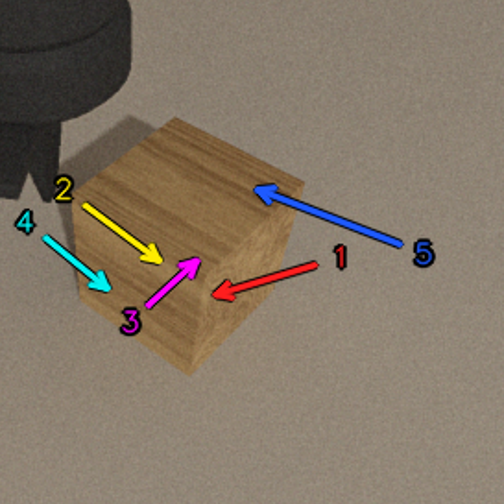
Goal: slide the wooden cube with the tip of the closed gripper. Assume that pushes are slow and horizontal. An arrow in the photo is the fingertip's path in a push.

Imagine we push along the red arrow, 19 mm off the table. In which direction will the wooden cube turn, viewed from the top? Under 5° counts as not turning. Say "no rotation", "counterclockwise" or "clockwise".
clockwise
